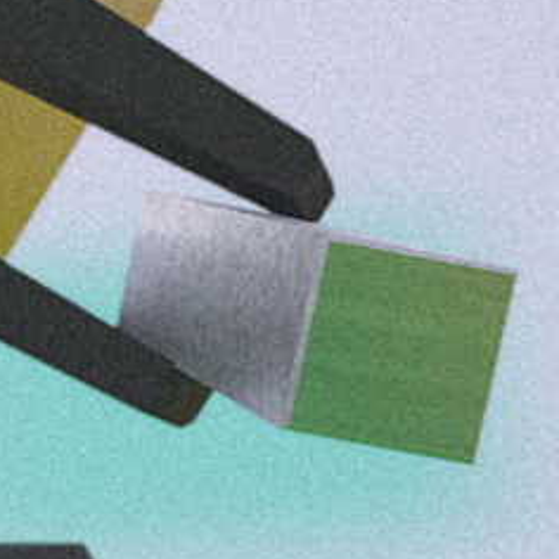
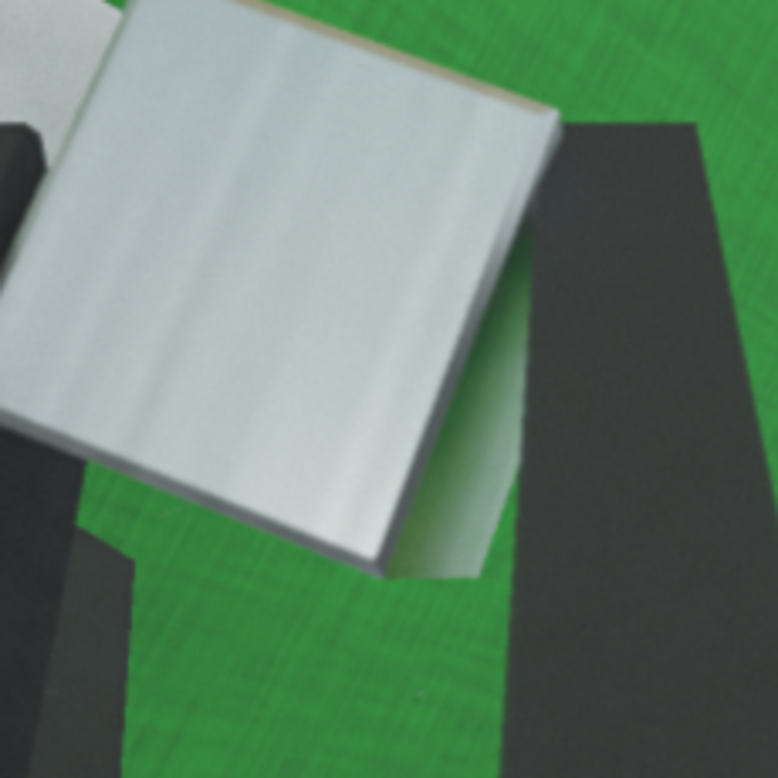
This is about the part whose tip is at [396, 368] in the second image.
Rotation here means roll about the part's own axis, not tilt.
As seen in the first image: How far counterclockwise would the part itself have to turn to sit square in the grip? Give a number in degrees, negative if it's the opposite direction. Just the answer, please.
-20
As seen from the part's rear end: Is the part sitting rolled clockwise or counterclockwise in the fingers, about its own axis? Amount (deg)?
Clockwise, 20°
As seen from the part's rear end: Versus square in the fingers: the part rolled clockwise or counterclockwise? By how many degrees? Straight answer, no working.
Clockwise, 20°
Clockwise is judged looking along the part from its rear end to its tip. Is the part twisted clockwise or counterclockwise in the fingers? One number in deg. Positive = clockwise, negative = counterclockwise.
+20
